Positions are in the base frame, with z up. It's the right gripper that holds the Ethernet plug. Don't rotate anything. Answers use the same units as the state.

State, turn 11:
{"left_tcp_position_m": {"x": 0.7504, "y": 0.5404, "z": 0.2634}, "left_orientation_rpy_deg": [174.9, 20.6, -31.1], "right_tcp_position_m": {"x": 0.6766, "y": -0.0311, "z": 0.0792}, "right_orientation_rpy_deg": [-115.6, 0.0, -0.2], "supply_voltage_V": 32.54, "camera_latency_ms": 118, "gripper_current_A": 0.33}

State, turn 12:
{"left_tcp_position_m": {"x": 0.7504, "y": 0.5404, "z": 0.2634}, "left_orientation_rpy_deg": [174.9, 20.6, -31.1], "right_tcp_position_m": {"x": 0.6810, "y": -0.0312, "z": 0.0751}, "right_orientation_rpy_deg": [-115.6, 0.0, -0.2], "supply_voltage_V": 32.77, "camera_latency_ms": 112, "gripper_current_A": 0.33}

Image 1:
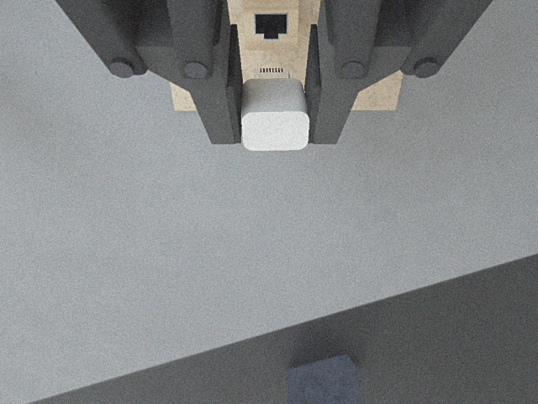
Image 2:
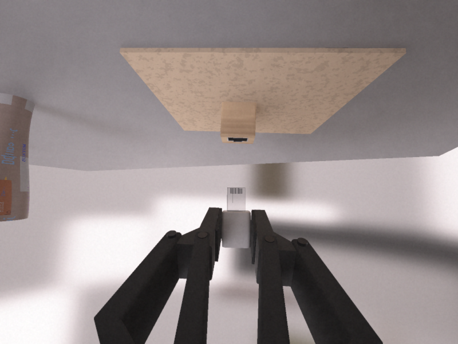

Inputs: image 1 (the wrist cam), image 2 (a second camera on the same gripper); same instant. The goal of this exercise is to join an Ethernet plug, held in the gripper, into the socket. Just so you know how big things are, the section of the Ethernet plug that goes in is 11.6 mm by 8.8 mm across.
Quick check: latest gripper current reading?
0.33 A

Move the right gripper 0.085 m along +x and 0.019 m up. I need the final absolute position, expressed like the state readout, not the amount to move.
{"x": 0.7660, "y": -0.0312, "z": 0.0941}
